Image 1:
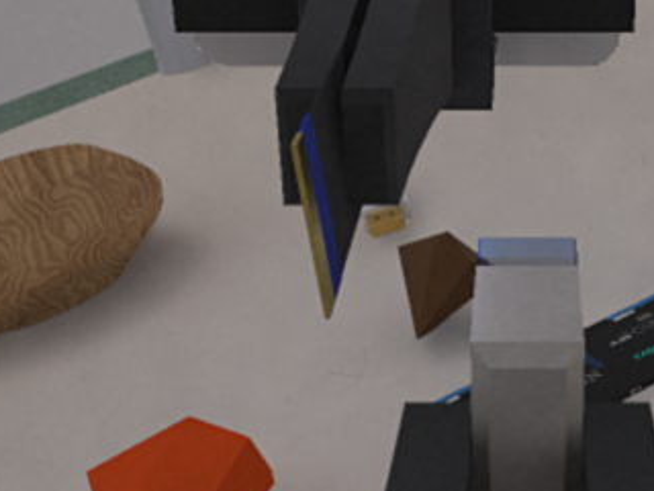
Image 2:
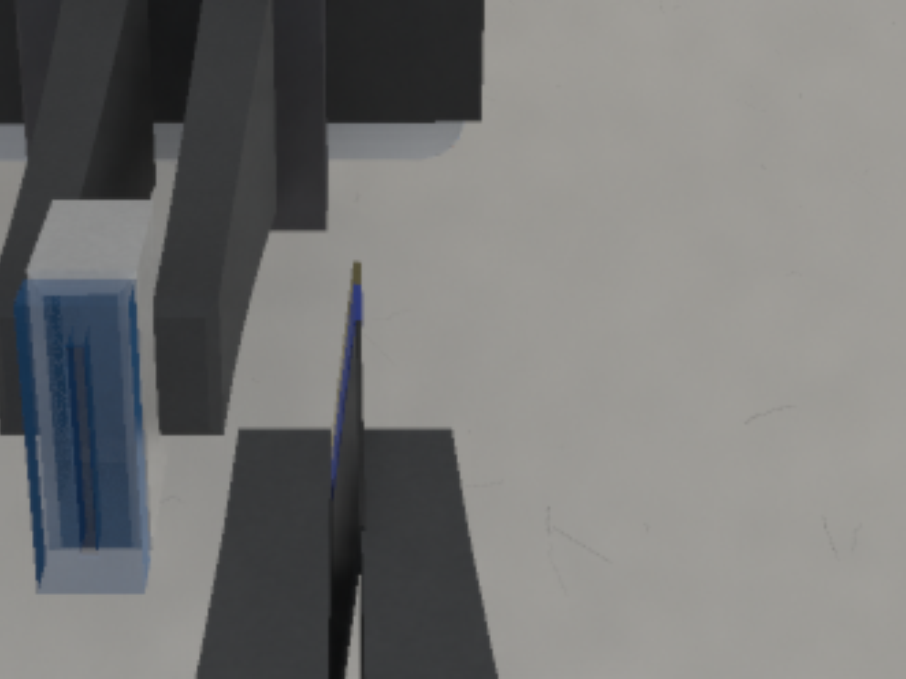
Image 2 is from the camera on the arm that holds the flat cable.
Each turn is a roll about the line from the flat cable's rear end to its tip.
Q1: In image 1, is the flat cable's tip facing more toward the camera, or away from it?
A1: Toward

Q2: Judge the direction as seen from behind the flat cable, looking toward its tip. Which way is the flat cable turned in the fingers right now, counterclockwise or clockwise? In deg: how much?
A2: Clockwise, 6°

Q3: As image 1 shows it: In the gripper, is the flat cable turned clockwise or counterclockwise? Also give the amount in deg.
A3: Counterclockwise, 6°

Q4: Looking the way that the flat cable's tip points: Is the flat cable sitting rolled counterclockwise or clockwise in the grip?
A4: Clockwise

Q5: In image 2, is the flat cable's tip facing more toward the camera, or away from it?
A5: Away
